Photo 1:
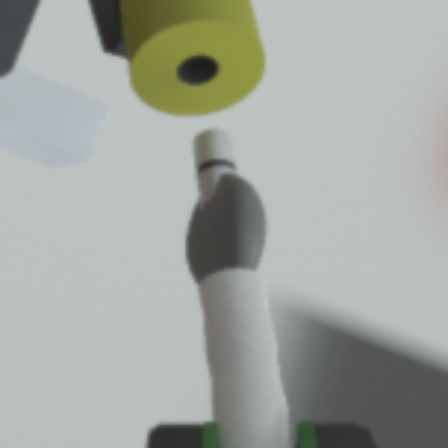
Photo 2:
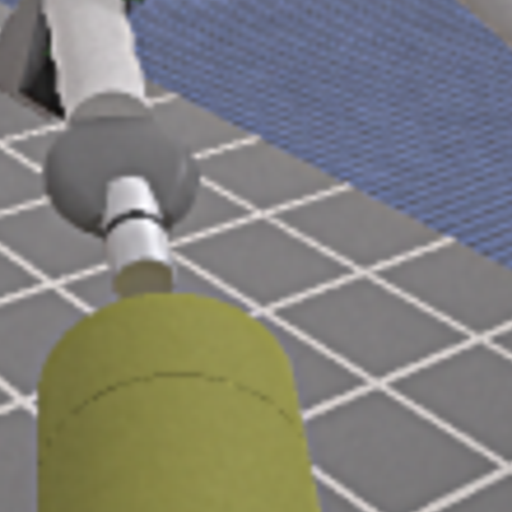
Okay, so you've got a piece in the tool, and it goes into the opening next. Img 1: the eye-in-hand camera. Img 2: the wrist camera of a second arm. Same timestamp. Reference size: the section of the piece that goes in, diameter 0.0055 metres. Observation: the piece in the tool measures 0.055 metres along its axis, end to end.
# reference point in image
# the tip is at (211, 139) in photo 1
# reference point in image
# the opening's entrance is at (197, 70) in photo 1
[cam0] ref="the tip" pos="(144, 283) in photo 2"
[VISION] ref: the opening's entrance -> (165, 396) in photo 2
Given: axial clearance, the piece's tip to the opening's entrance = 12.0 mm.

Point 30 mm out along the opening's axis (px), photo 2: (141, 160)
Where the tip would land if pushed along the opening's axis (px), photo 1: (199, 75)
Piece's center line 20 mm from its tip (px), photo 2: (112, 137)
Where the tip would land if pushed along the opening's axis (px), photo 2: (154, 387)
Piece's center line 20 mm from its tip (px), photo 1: (230, 275)
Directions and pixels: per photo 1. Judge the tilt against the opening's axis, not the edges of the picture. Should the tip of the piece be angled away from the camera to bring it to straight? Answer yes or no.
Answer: yes
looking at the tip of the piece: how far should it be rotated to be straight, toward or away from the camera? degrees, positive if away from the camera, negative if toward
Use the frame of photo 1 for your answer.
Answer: +5°
